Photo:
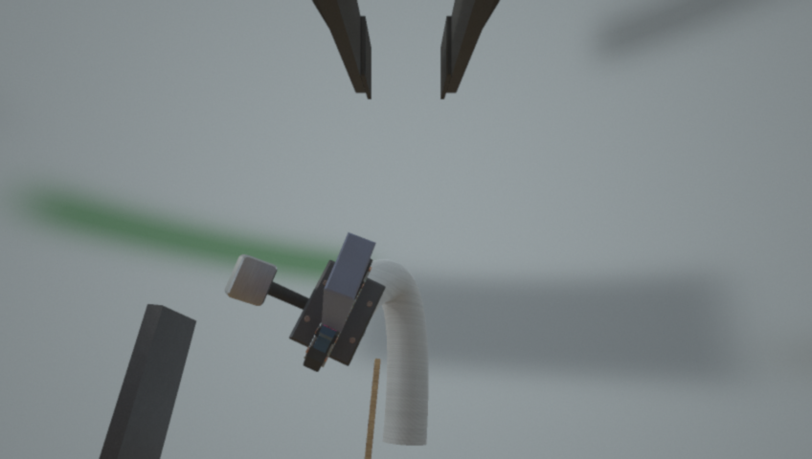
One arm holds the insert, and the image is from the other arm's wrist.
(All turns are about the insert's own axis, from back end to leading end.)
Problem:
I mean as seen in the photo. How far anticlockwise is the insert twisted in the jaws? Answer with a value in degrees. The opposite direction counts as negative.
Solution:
5

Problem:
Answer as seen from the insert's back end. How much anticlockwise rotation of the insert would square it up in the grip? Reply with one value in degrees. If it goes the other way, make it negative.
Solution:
5
